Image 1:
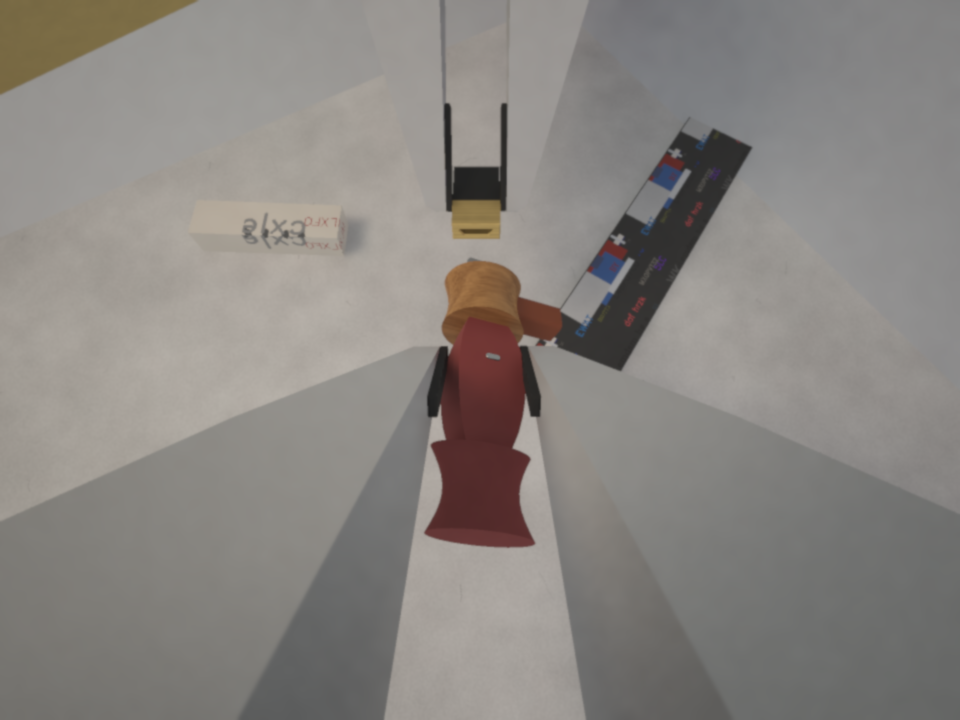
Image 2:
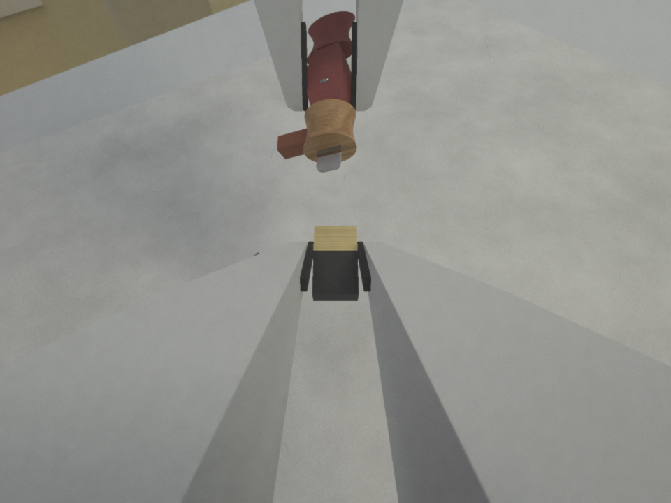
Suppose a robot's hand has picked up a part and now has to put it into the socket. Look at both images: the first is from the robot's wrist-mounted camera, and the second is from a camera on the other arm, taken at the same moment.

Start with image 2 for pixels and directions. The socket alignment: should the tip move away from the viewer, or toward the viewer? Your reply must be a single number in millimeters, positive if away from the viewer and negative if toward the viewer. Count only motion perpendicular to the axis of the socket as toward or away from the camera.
+9
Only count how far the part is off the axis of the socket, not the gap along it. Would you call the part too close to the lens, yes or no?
Yes
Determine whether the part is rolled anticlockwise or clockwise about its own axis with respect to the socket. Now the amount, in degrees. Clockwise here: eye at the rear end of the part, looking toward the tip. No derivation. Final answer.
Clockwise, 21.9 degrees
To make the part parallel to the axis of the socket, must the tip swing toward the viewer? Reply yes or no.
Yes
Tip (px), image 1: (483, 263)
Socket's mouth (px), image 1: (476, 232)
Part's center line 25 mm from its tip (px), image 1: (482, 340)
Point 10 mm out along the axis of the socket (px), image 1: (475, 258)
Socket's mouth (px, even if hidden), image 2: (335, 230)
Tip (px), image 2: (329, 169)
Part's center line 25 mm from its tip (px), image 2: (330, 111)
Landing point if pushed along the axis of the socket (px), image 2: (329, 216)
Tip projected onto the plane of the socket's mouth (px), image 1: (483, 209)
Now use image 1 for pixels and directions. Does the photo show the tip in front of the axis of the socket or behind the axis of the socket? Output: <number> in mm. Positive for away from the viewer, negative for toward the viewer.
-9
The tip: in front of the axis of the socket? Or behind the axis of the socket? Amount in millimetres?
In front, 9 mm
